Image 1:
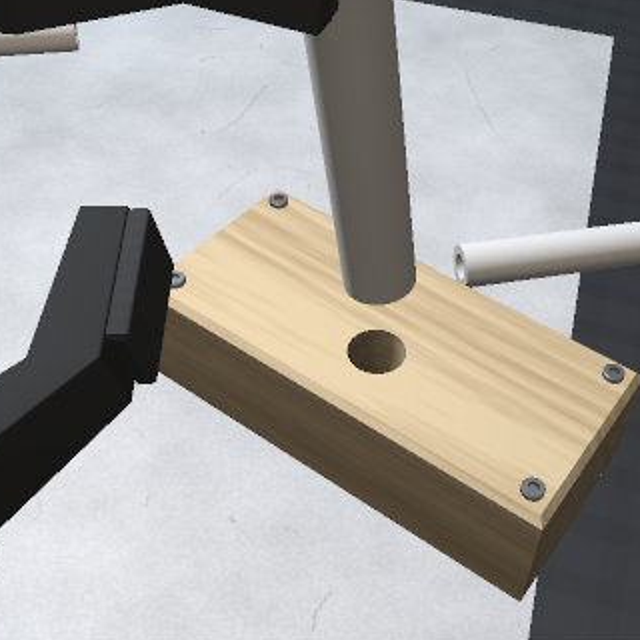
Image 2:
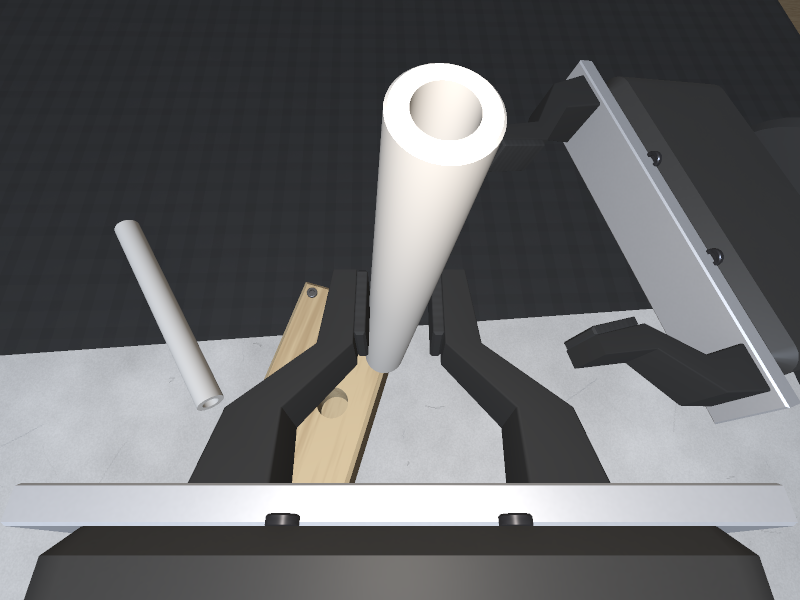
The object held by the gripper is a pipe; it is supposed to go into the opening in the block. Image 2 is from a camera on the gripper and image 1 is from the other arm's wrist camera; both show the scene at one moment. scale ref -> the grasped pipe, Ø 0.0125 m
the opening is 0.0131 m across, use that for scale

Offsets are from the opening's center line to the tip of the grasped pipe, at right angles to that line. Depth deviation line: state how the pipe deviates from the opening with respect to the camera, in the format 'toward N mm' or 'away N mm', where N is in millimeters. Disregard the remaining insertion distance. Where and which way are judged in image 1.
toward 22.1 mm
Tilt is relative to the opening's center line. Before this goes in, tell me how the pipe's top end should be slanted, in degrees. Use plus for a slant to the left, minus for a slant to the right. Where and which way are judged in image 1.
-8°
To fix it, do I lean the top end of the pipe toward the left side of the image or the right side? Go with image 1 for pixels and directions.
Right side
